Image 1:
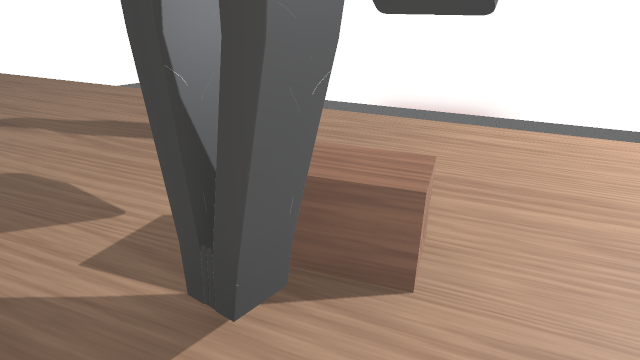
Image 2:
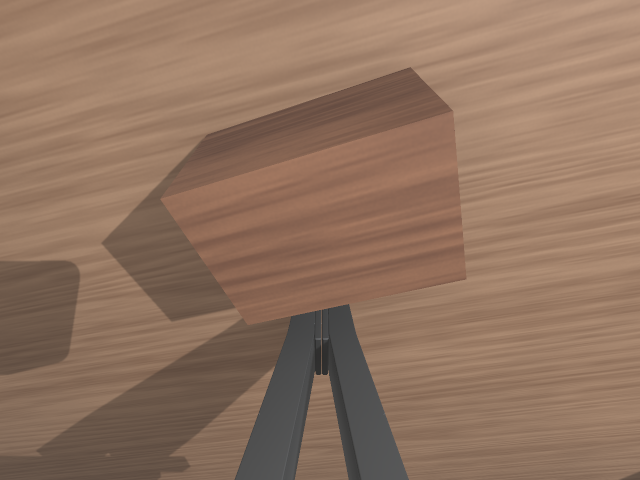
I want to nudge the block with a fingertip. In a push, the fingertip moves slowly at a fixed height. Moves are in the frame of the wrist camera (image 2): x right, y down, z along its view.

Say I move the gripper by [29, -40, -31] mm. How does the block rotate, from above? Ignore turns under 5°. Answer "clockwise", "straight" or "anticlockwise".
anticlockwise

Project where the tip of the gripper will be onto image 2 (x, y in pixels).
[415, 210]

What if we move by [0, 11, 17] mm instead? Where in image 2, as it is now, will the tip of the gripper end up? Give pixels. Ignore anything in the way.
[321, 332]
